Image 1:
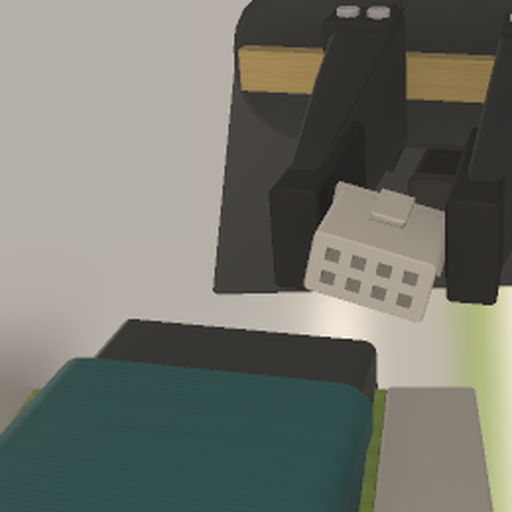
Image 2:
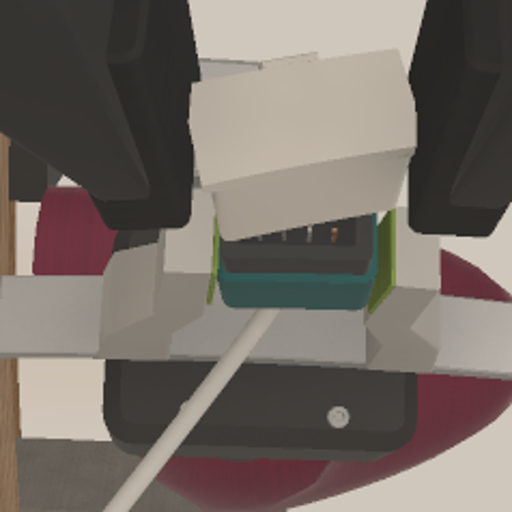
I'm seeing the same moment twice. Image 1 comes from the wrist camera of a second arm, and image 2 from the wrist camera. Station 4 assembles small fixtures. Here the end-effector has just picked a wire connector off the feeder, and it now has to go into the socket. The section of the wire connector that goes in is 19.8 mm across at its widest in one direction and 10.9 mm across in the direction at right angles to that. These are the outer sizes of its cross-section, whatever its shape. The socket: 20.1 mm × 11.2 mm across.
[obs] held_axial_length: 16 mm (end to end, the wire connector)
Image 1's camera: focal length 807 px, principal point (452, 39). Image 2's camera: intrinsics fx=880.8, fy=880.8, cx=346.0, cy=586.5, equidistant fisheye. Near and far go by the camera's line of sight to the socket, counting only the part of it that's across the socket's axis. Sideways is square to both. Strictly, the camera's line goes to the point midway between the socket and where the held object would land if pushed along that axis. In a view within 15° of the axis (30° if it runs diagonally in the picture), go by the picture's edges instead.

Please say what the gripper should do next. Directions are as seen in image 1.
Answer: Roll the wire connector 14° clockwise, as seen from its tail end. Shift the wire connector 6 mm to the left and 15 mm toward the viewer. Then slide it straight in.

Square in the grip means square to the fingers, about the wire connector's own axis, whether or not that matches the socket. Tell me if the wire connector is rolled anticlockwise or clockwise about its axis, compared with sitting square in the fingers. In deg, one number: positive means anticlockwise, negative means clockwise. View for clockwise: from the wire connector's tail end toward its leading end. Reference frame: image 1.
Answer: +14
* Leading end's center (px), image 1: (368, 278)
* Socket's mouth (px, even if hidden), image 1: (251, 401)
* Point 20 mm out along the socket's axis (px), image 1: (315, 283)
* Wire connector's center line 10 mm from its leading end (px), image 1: (382, 244)
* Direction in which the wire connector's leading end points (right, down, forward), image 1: [-0.14, 0.28, -0.95]
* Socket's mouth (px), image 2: (297, 213)
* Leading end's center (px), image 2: (300, 182)
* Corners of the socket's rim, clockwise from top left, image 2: (237, 183), (358, 185), (358, 246), (234, 244)
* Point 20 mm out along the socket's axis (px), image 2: (298, 161)
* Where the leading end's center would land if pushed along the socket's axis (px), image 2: (297, 303)

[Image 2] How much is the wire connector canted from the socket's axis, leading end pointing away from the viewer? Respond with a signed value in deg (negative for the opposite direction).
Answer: 0
